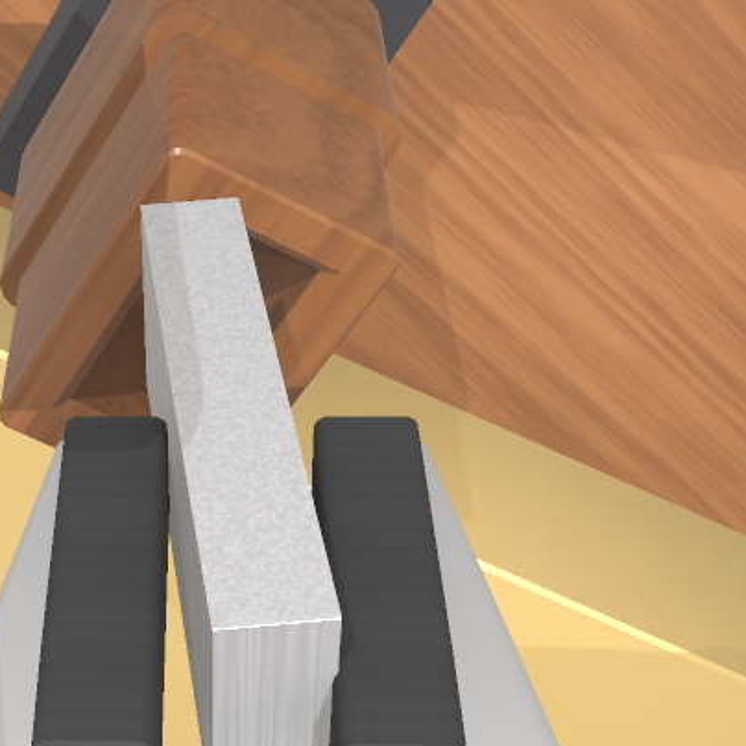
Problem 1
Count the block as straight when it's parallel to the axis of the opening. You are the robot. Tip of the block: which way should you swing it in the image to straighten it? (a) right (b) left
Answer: a

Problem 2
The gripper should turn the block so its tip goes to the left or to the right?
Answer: So the tip goes to the right.

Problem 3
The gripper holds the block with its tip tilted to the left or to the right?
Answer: The tip is tilted to the left.

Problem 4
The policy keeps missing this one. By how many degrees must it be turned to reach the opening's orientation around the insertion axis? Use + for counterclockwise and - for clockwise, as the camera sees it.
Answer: -30°

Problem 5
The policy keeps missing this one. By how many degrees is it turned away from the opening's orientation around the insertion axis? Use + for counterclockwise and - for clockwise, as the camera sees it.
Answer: 30°

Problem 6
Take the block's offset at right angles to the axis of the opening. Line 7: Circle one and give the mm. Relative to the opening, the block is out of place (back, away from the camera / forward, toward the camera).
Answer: Forward, toward the camera, 8 mm

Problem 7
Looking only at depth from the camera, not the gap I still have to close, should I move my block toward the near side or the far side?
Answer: Toward the far side.

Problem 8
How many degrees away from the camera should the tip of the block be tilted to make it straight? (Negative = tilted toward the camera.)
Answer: 4°

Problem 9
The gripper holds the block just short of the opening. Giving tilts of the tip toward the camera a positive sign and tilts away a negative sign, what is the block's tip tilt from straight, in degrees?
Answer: +4°
